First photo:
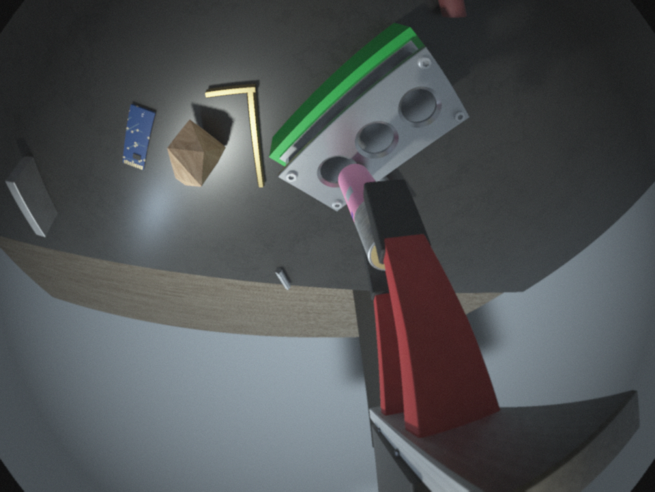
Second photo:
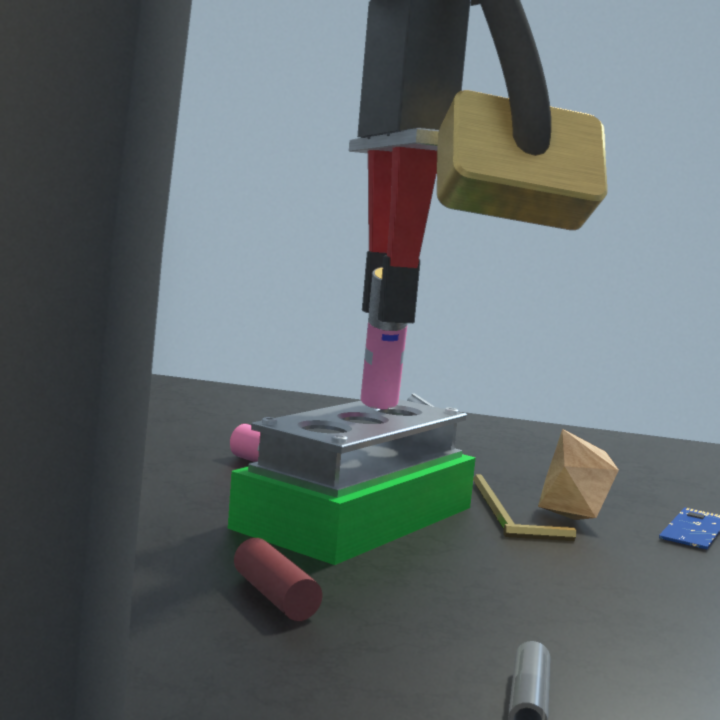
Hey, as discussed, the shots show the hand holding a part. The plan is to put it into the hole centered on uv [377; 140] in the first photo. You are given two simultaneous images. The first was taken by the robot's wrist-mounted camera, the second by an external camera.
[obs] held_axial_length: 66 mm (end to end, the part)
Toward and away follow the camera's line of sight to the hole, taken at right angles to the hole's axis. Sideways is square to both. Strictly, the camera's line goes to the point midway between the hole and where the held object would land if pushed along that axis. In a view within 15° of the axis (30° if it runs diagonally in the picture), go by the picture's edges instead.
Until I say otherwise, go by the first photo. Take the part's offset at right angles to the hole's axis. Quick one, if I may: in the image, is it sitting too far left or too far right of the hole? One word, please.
left
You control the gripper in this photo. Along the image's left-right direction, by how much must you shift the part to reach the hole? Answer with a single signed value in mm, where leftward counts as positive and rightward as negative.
-18.7 mm
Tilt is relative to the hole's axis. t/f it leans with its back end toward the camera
true
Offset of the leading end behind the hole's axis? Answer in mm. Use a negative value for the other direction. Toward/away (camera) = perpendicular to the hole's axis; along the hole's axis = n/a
17.5
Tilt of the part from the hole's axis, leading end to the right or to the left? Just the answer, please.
left
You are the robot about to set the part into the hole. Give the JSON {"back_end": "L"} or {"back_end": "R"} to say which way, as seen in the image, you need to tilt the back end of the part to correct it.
{"back_end": "L"}
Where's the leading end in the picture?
(354, 178)
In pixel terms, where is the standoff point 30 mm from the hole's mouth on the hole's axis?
(392, 176)
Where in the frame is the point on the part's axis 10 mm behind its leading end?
(358, 185)
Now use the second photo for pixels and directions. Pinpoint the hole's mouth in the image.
(363, 417)
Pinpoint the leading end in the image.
(379, 400)
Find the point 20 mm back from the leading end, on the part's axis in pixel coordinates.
(383, 363)
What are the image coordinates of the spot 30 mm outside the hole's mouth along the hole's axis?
(368, 352)
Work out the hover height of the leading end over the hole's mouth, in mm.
3.8 mm
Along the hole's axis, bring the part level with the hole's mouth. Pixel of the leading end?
(378, 408)
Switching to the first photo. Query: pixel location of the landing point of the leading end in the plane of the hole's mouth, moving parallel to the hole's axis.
(353, 174)
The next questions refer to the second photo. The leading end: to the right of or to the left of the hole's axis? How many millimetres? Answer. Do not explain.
right, 6.8 mm
